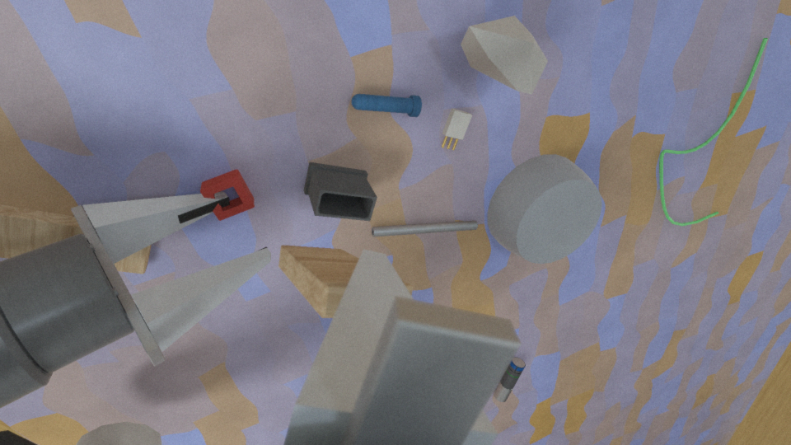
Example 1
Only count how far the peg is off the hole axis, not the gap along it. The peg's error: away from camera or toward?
Toward the camera.
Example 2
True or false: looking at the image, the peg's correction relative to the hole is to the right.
True
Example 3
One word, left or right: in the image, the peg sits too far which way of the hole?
left
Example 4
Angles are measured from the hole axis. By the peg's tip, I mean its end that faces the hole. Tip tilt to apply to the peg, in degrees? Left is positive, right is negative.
-13°
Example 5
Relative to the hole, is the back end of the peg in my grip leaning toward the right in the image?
Yes
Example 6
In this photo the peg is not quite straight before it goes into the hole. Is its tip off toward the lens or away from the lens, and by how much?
Away from the lens, 22°
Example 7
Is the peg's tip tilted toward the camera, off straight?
No.
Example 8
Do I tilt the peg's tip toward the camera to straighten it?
Yes.
